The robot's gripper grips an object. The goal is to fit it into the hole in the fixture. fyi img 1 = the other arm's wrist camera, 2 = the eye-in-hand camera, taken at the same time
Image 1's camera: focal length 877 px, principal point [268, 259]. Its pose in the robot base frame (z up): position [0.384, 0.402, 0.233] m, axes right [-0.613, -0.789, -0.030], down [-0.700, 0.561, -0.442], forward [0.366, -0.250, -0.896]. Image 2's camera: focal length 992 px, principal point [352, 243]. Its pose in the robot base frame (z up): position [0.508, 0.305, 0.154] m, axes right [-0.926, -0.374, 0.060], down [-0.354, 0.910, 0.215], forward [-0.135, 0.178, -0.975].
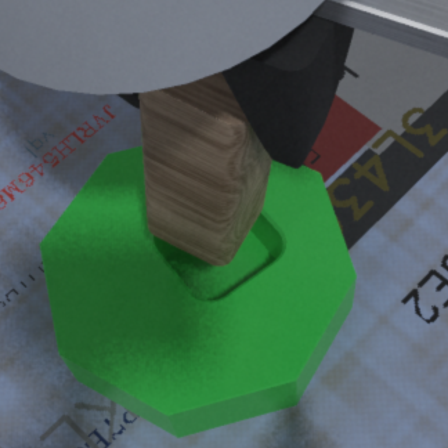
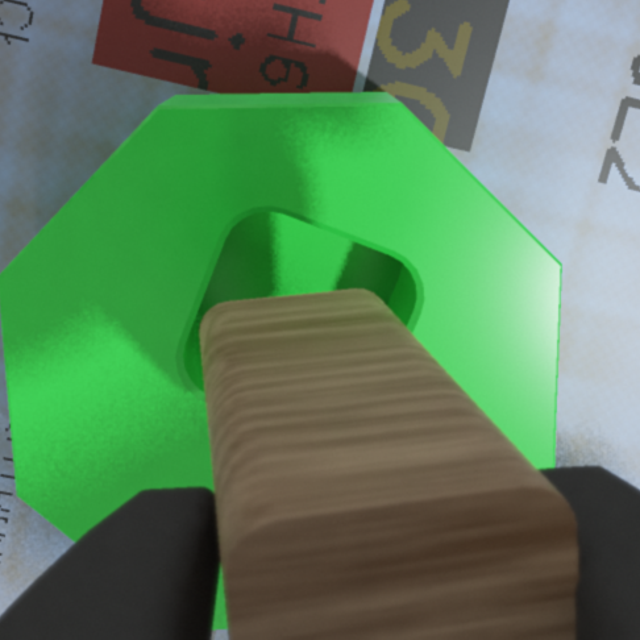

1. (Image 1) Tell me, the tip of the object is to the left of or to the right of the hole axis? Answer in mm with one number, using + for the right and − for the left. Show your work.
Tip at [206, 213], hole at [217, 238]
Gap along the axis ≈ 18.3 mm
Pushed straight in, it lands at [212, 244]
Its miss has a component of 6.4 px to the left
Scale that way ≈ 3.46 px/mm
Offset = 6.4 / 3.46 = 1.8 mm
=> -1.8
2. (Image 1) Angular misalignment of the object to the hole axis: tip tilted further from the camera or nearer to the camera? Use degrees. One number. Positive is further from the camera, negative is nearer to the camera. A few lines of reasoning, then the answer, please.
Tip at [206, 213]
50 mm back along its center line: [213, 106]
If it were straight, that would be at [184, 102]
The difference has a component of 7.5 px nearer to the camera
At about 3.72 px/mm, that's 7.5 / 3.72 = 2.0 mm
Its tail end leans asin(2.0 / 50) = 2° that way, so its tip points further from the camera
=> 2
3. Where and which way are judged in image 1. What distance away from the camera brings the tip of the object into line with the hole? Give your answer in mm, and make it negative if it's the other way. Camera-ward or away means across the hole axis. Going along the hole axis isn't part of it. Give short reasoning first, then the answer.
Image 1: tip at [206, 213], hole at [217, 238]
Image 2: tip at [298, 385], hole at [300, 328]
Let g be the gap along the axis, d the offset away from image 1's camera, and s the offset to the right in image 1
s ≈ -1.8 mm
In image 1 it looks 7.2 mm out along the axis: 0.47 g + 0.88 d + 0.01 s = 7.2
In image 2 it looks 7.7 mm out along the axis: 0.3 g - 0.73 d - 0.62 s = 7.7
Solving: g = 18.2 mm, d = -1.5 mm
=> 1.5
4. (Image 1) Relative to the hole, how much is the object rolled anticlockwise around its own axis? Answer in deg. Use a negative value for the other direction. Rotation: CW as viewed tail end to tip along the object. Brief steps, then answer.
Across its tip, its midline runs from [165, 193] to [247, 234]
Matched to the hole, that would run from [179, 180] to [234, 248]
So it's rolled about 25° anticlockwise
=> 25
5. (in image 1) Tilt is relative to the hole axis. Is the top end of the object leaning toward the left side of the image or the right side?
Right side
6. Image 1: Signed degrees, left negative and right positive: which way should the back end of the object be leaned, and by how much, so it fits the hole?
-7°
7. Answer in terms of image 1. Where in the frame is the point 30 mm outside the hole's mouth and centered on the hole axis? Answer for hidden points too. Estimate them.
[208, 185]
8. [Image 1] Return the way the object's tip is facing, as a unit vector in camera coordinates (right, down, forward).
[-0.09, 0.42, 0.90]
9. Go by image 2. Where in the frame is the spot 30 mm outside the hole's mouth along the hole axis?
[302, 400]
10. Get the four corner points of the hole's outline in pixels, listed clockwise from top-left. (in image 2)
[240, 199], [431, 272], [355, 449], [169, 383]
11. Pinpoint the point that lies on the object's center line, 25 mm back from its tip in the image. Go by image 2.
[326, 453]
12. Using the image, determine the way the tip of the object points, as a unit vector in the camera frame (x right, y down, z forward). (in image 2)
[-0.18, -0.17, 0.97]
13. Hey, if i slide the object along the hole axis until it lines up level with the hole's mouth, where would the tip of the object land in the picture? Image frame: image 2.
[297, 343]
